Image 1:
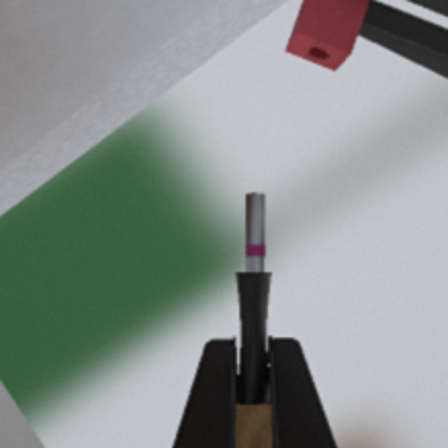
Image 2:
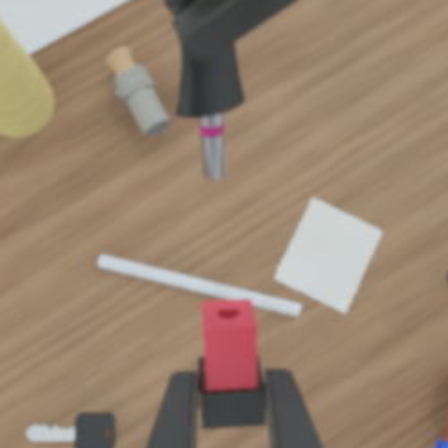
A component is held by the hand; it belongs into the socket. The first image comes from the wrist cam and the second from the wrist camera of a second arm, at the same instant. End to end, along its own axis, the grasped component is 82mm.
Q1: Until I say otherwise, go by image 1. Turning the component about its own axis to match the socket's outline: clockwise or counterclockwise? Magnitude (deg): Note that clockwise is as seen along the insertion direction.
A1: 20 degrees clockwise
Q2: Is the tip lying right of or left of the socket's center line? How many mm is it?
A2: 2.3 mm left
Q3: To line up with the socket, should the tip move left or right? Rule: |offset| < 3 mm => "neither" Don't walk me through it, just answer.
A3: neither
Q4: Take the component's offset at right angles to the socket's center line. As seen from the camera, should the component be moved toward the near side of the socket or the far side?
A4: near
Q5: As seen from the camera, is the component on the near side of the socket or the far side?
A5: far
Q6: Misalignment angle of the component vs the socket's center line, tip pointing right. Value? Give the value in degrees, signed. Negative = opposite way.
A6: -19
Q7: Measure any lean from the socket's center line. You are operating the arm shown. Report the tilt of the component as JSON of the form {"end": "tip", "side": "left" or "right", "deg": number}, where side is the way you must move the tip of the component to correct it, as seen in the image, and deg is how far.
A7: {"end": "tip", "side": "right", "deg": 19}
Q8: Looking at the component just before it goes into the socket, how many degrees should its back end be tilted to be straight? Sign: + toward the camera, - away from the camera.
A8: +3°
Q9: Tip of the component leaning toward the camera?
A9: Yes
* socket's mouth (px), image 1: (316, 52)
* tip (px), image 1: (254, 193)
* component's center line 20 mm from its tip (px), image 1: (253, 307)
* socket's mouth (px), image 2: (228, 312)
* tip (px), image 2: (213, 173)
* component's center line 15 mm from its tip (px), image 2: (210, 99)
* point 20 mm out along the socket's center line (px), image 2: (225, 219)
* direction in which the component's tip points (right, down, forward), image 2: [0.04, 0.68, 0.73]
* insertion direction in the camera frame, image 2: [0.04, 0.89, 0.46]
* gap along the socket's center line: 28.1 mm
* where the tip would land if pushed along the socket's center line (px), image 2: (219, 307)
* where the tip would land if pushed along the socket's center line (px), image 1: (303, 51)
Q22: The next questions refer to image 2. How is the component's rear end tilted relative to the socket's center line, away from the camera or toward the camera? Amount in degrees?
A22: 19 degrees toward
